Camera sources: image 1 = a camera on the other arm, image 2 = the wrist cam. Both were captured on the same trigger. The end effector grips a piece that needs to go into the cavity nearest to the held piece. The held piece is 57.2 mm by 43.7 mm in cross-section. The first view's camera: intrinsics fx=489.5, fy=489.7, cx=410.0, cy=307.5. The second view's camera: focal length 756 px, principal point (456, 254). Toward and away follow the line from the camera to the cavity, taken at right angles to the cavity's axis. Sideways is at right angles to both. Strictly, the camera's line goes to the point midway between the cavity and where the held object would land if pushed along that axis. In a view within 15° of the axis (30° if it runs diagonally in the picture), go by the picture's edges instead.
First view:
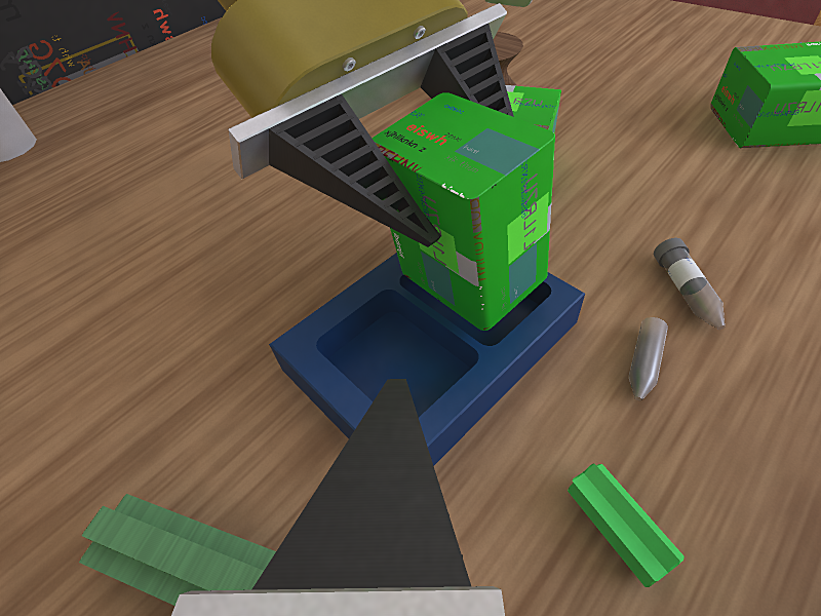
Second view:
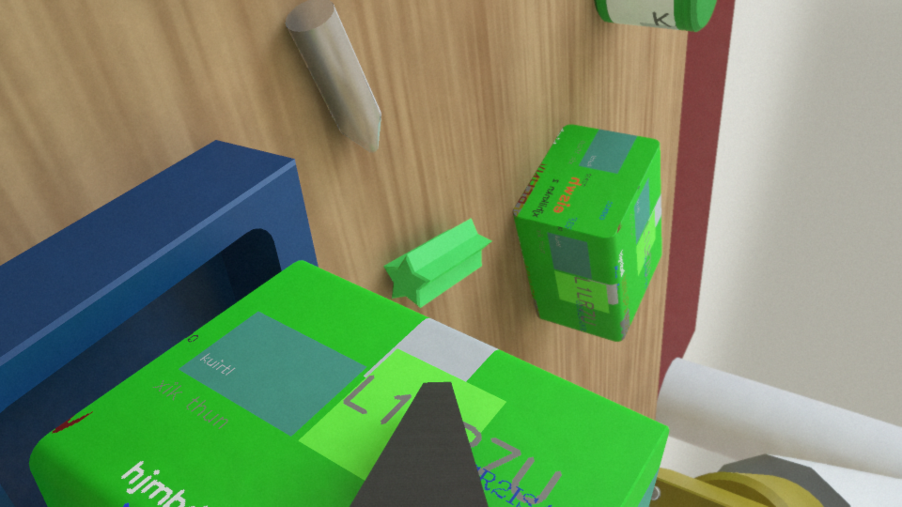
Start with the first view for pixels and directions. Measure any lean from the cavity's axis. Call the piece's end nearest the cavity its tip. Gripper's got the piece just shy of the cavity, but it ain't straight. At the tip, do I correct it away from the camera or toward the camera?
Toward
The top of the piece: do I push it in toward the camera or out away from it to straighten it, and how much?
Out away from the camera, 2 degrees
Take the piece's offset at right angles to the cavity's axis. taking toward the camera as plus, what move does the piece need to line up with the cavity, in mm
+0.6 mm
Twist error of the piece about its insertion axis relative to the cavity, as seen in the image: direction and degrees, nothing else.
clockwise 2°
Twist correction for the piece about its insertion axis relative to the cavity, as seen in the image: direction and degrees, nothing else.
counterclockwise 2°
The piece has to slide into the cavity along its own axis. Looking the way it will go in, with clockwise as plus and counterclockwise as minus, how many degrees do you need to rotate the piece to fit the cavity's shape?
-2°
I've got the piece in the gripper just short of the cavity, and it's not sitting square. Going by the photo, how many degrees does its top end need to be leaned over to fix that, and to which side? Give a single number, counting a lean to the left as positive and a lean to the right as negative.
-5°
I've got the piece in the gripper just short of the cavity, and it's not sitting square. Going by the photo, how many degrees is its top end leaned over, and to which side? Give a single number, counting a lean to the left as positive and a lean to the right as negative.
5°
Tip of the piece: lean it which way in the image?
Left
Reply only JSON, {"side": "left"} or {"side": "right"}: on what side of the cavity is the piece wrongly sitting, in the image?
{"side": "left"}
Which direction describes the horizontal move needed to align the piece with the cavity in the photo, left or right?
Right
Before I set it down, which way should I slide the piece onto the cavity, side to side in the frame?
Right
